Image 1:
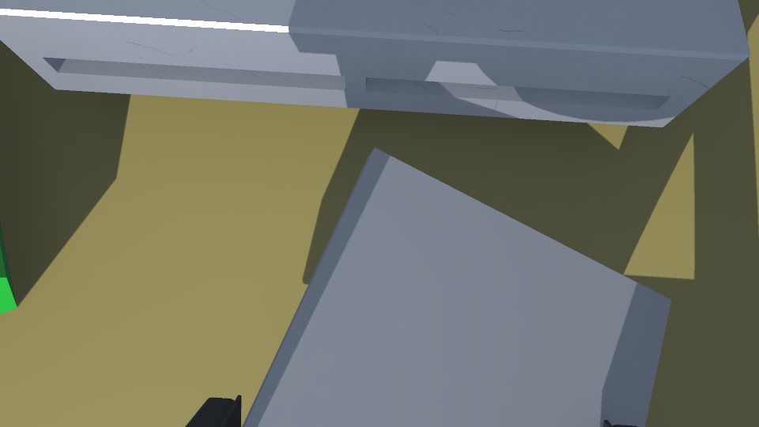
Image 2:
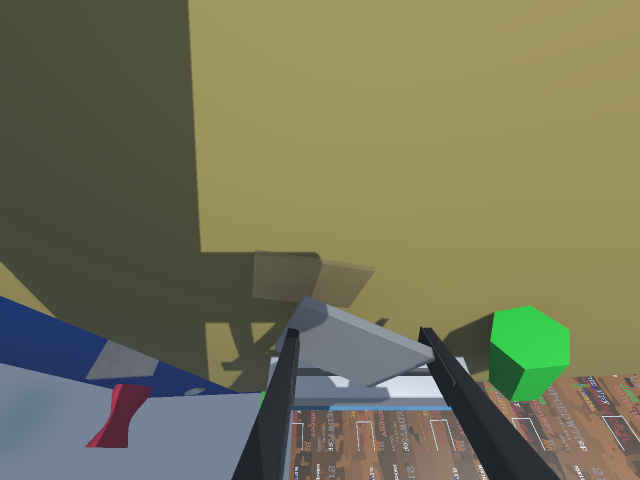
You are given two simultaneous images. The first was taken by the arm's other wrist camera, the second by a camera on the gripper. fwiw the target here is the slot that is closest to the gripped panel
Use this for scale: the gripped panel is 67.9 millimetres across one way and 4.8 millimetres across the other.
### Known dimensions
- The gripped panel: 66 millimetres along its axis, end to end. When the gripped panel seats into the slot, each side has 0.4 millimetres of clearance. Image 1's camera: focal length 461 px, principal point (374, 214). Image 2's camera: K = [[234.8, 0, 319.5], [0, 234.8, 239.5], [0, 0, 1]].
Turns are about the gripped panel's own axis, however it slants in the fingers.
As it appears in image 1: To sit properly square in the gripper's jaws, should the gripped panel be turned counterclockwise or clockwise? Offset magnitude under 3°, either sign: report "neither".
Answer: counterclockwise
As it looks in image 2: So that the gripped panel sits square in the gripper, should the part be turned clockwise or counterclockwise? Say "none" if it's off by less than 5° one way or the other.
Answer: counterclockwise
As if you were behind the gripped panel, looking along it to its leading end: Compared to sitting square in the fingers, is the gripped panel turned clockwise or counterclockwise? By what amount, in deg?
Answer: clockwise, 14.5°
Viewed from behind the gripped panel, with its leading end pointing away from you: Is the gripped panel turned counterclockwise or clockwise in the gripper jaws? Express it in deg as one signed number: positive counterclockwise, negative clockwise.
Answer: -14.5
